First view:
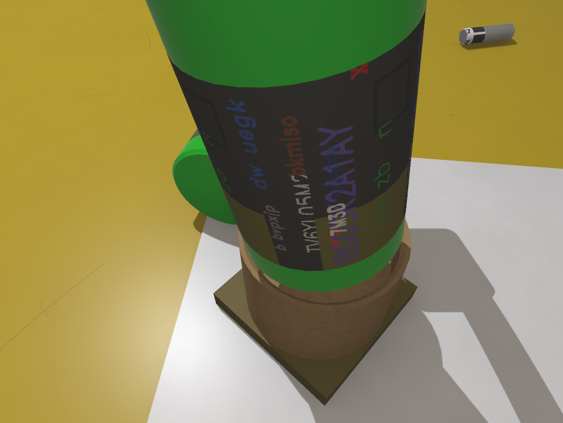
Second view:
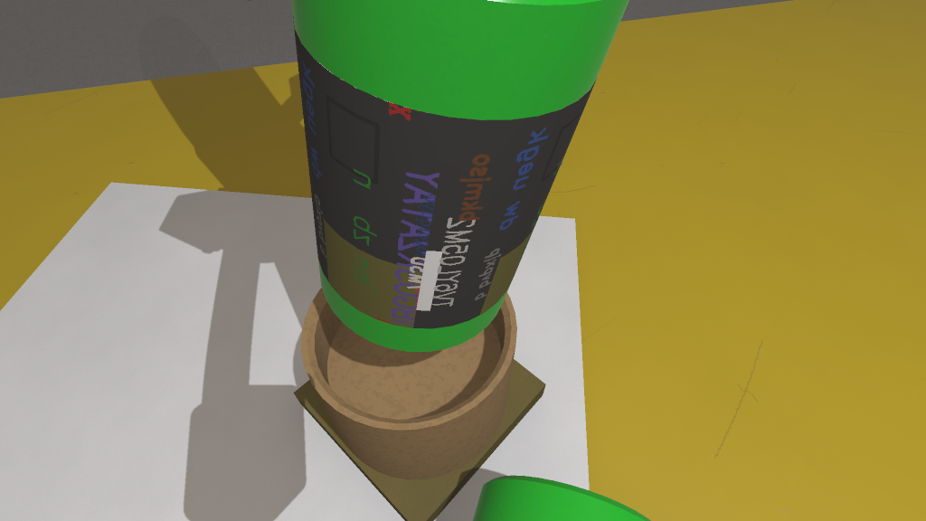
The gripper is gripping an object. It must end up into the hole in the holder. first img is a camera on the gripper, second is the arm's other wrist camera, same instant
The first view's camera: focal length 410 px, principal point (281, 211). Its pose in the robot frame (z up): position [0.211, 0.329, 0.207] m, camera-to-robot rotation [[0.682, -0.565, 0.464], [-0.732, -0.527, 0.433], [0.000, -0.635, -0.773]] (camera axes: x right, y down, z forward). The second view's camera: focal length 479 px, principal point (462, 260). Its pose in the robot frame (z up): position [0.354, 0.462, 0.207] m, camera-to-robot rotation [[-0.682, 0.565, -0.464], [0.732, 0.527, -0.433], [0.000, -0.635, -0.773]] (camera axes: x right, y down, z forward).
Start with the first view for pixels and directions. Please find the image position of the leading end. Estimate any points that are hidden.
(322, 223)
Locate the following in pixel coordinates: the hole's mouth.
(323, 230)
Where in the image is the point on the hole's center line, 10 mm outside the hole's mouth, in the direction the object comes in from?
(325, 216)
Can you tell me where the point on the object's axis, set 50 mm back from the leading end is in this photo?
(306, 119)
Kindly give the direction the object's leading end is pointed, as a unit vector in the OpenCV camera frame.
[0.17, 0.63, 0.76]
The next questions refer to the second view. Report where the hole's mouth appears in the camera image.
(410, 323)
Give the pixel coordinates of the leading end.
(415, 272)
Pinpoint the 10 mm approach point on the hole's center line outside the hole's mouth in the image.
(407, 307)
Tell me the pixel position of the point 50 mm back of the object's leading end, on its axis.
(433, 153)
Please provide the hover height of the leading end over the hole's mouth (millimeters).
17.0 mm
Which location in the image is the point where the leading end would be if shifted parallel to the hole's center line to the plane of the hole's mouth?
(419, 301)
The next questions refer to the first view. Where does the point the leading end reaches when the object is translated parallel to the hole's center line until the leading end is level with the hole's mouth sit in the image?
(319, 248)
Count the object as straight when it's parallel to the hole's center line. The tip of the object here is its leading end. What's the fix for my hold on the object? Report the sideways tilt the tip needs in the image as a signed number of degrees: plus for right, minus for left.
-10°
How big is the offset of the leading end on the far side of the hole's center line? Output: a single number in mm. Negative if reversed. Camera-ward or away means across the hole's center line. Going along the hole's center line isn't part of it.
-9.6
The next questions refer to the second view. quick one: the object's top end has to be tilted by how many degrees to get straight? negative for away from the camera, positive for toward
-2°
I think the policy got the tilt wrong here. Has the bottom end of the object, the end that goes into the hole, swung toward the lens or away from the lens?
away
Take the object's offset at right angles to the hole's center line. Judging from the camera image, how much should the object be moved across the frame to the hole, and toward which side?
4.3 mm toward the left
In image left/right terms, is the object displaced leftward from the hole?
No
